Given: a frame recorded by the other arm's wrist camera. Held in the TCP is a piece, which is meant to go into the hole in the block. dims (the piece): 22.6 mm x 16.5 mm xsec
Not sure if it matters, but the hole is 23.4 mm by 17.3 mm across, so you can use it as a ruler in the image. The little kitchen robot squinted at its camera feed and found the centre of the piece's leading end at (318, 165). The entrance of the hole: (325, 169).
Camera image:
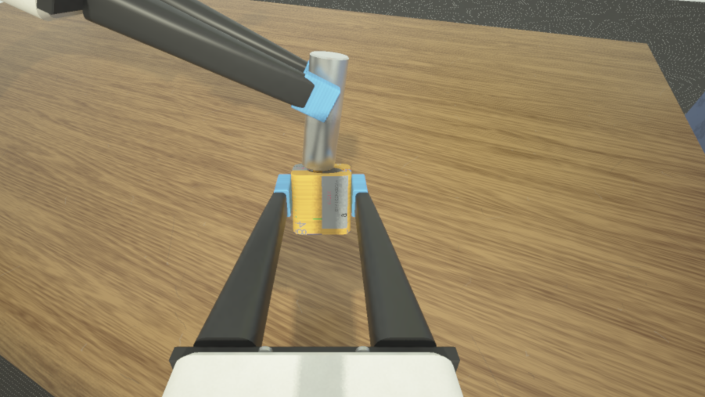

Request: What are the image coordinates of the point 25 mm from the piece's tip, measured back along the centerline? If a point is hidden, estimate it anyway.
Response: (321, 131)

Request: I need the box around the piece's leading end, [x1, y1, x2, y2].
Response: [303, 159, 333, 170]

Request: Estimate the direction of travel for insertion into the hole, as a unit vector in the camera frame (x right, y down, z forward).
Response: [0.00, 0.95, 0.32]

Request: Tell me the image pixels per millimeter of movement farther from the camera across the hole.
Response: 0.4

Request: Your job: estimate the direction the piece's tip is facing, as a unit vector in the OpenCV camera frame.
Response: [-0.11, 0.83, 0.55]

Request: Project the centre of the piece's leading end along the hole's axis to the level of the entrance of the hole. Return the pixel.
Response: (318, 168)

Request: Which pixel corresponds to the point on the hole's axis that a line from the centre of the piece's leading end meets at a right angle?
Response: (325, 166)

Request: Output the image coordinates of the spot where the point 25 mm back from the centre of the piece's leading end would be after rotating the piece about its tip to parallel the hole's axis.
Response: (317, 128)

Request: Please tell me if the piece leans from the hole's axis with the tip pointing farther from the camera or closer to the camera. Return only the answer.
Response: farther

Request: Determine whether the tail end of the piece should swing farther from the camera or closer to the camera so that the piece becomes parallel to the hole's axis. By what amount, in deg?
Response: 14.5° farther

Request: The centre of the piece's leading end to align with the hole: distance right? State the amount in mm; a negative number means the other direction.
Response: 5.0

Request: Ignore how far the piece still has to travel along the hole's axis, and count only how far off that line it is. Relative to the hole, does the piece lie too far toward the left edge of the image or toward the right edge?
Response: It lies too far toward the left edge.

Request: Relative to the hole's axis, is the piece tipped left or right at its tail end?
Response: right

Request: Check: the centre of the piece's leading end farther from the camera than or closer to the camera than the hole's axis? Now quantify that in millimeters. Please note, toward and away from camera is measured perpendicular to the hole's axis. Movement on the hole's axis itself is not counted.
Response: Hard to tell from this view: probably between 3.0 mm closer and 8.0 mm farther. I'd look again from closer, or from another side.

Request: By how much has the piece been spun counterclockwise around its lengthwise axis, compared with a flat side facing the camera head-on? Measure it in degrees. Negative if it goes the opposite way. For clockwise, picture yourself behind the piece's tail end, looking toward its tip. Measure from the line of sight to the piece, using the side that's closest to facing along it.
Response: 1.9
